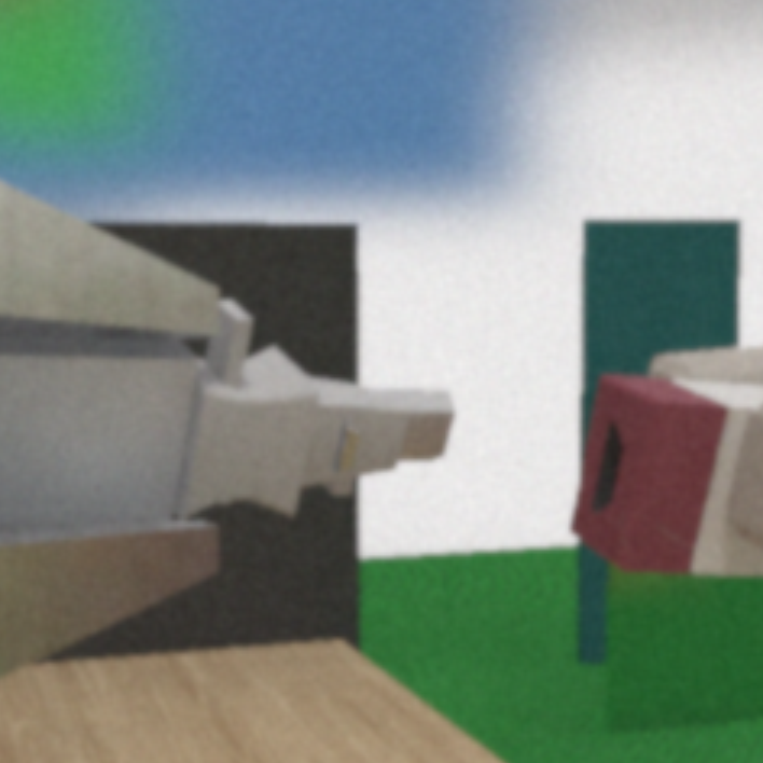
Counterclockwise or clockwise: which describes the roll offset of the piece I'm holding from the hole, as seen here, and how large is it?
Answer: Clockwise, 8.5°.
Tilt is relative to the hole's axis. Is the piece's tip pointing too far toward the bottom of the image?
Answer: No
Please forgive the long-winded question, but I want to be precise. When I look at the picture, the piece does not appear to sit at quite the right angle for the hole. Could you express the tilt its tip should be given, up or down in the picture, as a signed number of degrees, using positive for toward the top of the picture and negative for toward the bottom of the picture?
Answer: -3.0°
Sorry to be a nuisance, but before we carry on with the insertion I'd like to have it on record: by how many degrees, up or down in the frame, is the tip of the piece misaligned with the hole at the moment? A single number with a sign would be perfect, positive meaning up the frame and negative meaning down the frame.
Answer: +3.0°
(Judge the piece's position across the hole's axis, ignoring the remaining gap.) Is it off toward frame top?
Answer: Yes
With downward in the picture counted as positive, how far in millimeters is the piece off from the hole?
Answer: -2.8 mm
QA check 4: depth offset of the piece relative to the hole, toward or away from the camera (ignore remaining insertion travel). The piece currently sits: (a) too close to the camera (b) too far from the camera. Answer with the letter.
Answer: b
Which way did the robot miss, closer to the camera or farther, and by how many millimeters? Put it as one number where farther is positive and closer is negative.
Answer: +11.2 mm
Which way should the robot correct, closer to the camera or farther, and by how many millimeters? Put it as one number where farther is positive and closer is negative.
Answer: -11.2 mm
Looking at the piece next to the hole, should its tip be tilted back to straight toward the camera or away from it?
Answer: Its tip should be tilted back toward the camera.
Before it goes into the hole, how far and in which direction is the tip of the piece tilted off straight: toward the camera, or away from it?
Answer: 8.1° away from the camera
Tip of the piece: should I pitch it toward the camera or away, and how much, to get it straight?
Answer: Toward, 8.1°
